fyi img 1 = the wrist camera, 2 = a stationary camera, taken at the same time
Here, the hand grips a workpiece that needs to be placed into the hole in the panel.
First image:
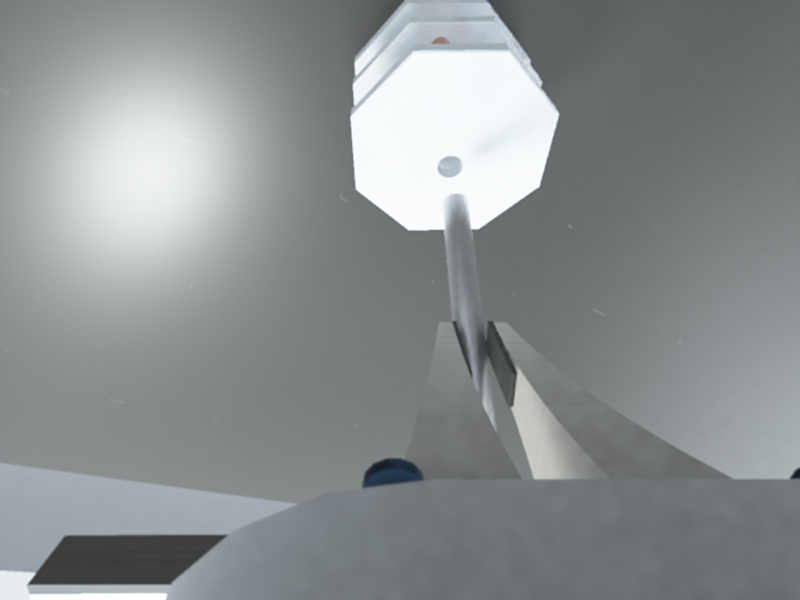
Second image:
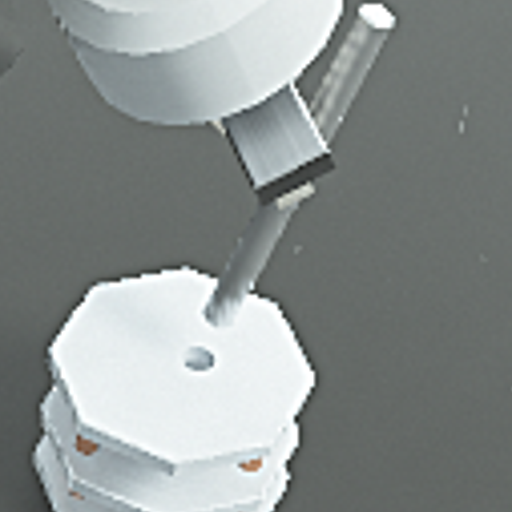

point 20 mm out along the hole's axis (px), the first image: [458, 214]
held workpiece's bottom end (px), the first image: [454, 200]

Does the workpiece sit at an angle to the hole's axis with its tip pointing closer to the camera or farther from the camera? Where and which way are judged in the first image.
closer

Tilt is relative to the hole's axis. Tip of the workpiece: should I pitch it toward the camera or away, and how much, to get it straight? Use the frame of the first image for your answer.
Away, 15°
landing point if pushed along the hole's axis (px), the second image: [208, 356]
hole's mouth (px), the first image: [450, 167]
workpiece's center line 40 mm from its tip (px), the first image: [470, 348]
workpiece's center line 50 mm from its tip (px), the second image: [317, 127]
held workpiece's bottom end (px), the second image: [216, 318]

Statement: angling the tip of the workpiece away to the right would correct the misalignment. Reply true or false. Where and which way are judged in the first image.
false
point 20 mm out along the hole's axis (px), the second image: [212, 290]
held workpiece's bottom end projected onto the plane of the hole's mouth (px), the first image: [450, 174]

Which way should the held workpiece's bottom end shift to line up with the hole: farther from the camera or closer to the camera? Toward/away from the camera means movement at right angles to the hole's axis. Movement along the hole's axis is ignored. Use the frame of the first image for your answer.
closer

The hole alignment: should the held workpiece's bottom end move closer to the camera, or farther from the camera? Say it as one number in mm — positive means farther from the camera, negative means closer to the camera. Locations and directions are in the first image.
-2.5
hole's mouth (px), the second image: [198, 359]
